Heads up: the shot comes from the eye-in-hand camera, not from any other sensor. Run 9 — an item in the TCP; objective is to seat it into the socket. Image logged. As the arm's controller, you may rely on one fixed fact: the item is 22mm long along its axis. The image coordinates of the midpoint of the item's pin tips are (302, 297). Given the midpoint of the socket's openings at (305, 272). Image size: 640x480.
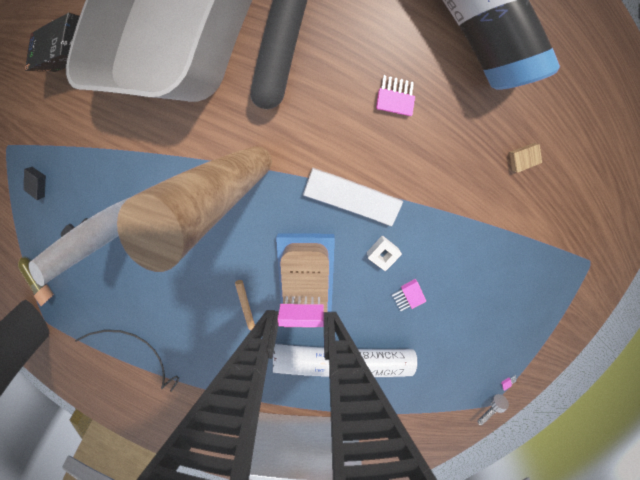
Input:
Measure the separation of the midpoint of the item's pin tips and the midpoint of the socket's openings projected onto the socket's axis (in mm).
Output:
26.8 mm
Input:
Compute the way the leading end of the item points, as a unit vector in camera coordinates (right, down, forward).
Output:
[0.00, -0.42, 0.91]
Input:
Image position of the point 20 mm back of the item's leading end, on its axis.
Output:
(300, 321)
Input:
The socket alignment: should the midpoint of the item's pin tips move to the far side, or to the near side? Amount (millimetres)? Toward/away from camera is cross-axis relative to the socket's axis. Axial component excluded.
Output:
Near side, 0.1 mm
